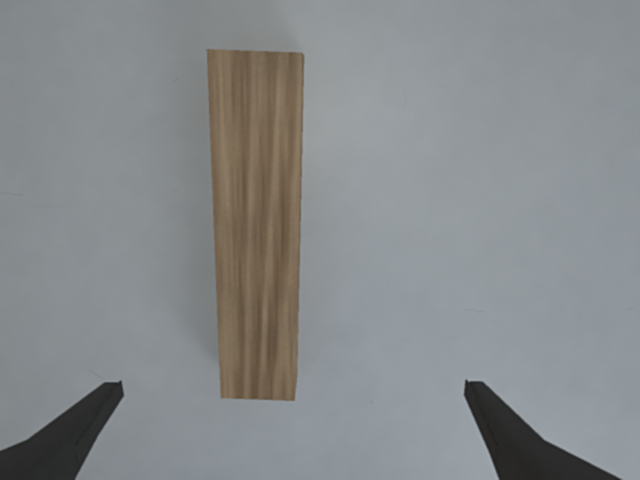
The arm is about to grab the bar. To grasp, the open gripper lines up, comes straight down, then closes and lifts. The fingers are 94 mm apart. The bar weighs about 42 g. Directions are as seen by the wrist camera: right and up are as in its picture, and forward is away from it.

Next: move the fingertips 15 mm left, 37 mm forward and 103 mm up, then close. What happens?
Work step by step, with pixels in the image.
Open fingertips: (125, 64) and (390, 60)
Their height above the table: 5 mm
Way in: clear.
The fingers overlap it by 12 mm from their tips.
Width at the pads: 30 mm
Once gripped, the pads press on it head-on.
Weight: about 42 g
Center of mass: (259, 239), 66 mm horizontally from the middle of where it's gripped
The pads can hold that.
Answer: It's held firmly, and lifts cleanly.
